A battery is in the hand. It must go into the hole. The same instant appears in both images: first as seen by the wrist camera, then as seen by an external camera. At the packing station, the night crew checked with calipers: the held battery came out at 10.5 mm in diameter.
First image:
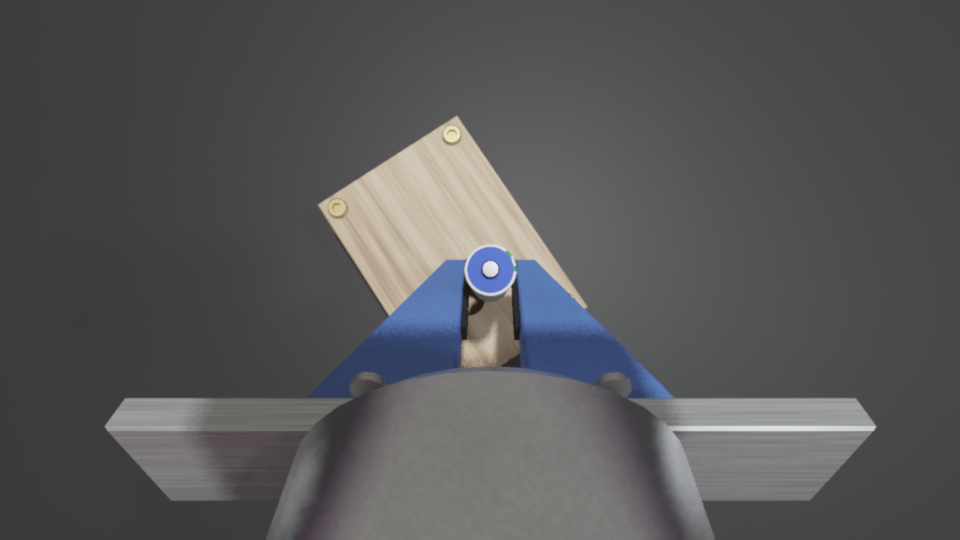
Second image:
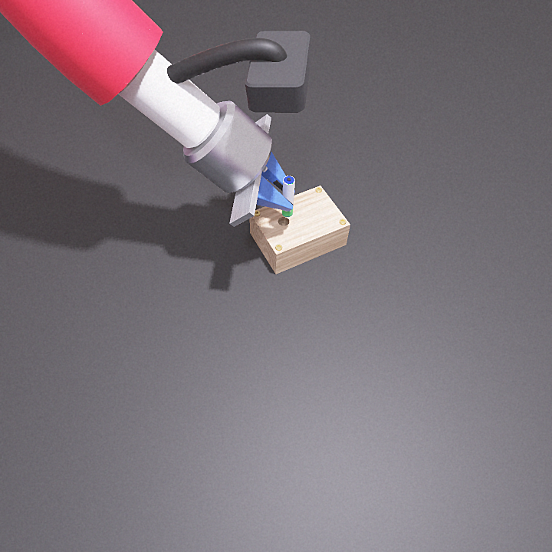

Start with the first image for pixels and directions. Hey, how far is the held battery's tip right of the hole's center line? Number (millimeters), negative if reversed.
7.5
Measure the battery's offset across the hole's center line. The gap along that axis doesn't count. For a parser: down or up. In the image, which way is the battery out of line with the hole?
up
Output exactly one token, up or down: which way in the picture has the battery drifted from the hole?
up
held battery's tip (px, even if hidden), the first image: (490, 284)
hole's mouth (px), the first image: (468, 298)
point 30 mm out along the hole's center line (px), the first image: (463, 294)
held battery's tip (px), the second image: (287, 213)
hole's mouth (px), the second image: (283, 221)
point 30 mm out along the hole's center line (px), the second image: (284, 200)
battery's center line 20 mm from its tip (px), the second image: (288, 198)
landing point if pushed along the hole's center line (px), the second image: (286, 227)
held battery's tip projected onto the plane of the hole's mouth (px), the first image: (490, 288)
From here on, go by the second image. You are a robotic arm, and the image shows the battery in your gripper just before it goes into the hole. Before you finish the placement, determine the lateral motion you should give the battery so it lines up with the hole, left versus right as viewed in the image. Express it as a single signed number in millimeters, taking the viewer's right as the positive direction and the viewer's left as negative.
-3.0 mm
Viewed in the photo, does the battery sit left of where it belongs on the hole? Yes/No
No
